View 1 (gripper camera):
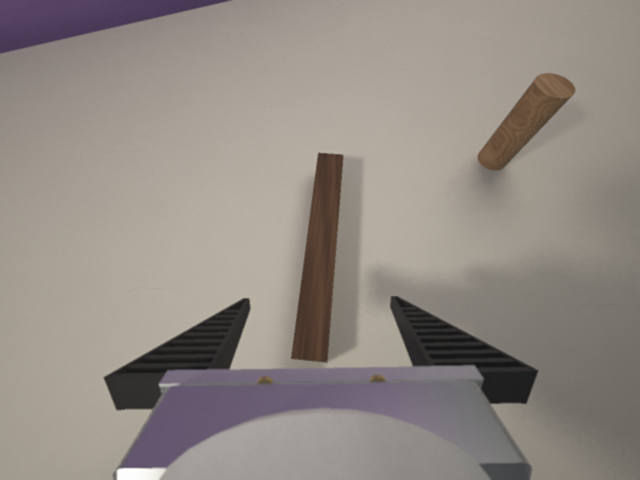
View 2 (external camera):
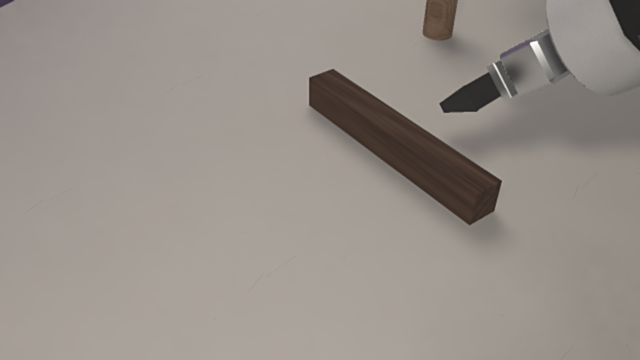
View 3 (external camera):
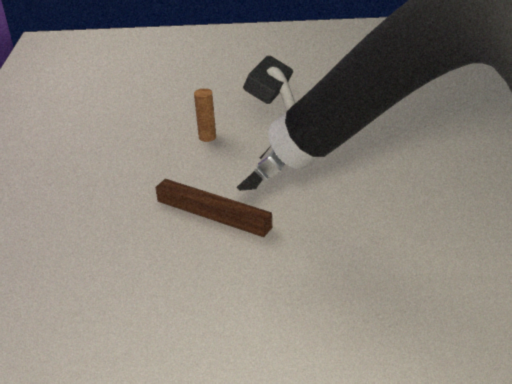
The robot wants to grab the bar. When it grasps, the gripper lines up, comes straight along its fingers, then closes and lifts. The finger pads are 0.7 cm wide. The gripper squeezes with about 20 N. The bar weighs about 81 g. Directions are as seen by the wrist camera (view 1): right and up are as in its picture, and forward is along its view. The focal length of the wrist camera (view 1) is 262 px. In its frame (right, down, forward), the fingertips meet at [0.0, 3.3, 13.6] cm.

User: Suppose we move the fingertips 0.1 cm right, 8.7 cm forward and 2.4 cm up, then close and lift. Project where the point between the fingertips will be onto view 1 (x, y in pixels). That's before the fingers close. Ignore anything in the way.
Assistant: [321, 249]

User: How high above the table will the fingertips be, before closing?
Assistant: 2.3 cm

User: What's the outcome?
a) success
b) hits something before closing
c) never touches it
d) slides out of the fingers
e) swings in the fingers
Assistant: a
